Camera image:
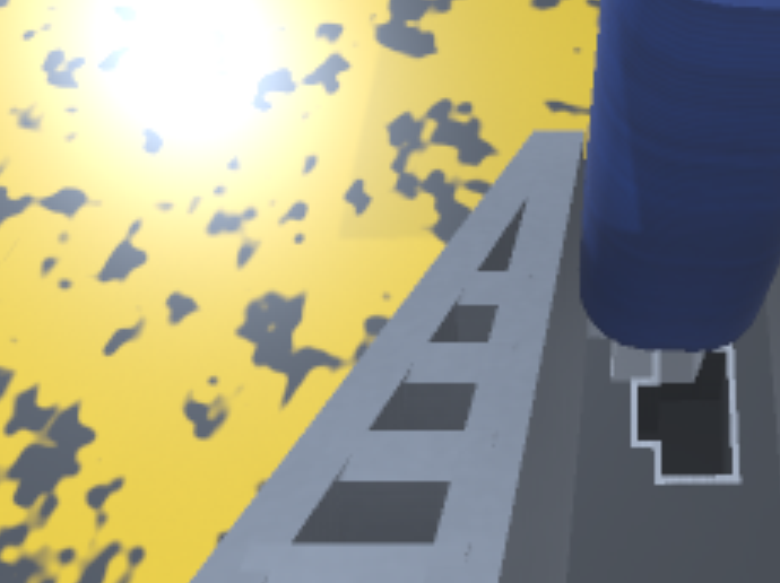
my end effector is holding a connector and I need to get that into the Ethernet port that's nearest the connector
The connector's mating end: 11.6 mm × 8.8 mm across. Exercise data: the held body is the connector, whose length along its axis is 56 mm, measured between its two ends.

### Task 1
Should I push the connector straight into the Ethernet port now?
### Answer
Not yet. Tilt the connector's top 4.8 deg left, pivoting on its tip. Shift the connector 4.3 mm right. Then slide it straight in.
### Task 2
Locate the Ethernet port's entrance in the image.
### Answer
(695, 411)
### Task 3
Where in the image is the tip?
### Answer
(652, 310)
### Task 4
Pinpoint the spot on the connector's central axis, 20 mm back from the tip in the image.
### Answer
(678, 207)
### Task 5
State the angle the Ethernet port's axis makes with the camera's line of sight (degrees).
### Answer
18.0
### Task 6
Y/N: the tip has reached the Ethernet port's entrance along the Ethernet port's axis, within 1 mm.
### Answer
No
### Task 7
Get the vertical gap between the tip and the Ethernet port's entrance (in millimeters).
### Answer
25.4
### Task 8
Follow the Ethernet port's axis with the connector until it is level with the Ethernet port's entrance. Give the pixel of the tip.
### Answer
(651, 412)
